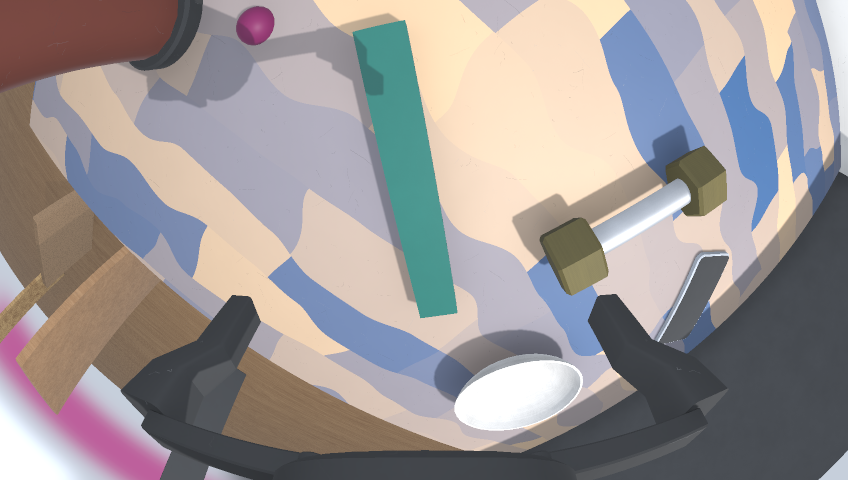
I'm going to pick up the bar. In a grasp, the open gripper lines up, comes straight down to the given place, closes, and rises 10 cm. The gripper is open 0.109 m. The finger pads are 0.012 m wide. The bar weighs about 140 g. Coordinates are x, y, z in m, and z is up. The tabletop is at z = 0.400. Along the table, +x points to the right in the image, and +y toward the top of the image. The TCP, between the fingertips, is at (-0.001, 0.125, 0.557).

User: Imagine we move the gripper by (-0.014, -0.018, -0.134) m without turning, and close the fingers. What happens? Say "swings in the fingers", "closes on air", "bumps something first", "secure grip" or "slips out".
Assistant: closes on air
